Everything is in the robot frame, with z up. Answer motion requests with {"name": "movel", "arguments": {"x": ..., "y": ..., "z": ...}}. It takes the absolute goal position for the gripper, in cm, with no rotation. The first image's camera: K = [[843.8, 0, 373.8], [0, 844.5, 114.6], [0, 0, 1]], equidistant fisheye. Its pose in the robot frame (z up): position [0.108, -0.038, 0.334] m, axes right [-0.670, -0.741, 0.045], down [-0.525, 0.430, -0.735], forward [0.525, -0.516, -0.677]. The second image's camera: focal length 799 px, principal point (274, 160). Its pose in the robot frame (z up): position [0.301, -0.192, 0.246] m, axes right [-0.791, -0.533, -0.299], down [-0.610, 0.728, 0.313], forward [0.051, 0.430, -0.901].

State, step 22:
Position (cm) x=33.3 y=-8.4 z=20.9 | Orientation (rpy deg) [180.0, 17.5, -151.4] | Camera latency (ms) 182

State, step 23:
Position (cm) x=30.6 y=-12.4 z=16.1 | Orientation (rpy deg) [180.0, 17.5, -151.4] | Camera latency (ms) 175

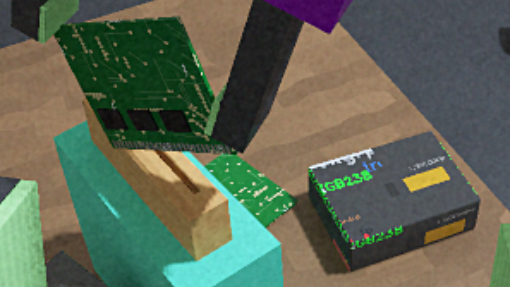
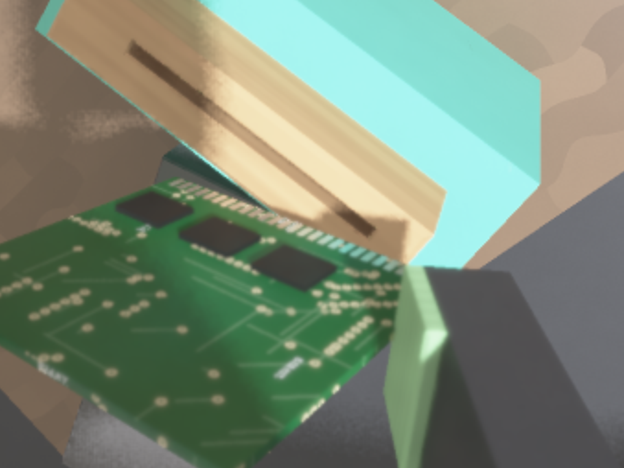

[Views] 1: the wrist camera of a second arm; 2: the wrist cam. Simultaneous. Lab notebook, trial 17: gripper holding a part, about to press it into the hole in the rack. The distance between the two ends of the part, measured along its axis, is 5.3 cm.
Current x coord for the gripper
30.6
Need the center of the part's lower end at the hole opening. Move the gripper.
{"name": "movel", "arguments": {"x": 32.2, "y": -12.5, "z": 14.9}}
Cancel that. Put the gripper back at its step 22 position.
{"name": "movel", "arguments": {"x": 33.3, "y": -8.4, "z": 20.9}}
